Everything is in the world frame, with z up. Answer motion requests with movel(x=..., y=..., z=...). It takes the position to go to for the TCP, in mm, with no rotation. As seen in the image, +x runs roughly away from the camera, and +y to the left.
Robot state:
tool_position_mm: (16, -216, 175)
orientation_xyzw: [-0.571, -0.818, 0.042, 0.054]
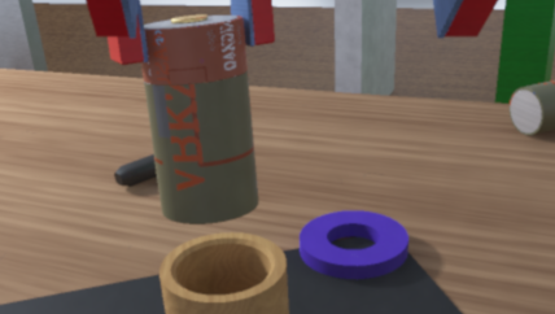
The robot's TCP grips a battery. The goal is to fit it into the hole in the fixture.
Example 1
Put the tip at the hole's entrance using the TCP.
movel(x=14, y=-218, z=153)
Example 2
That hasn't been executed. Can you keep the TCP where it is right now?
movel(x=16, y=-216, z=175)
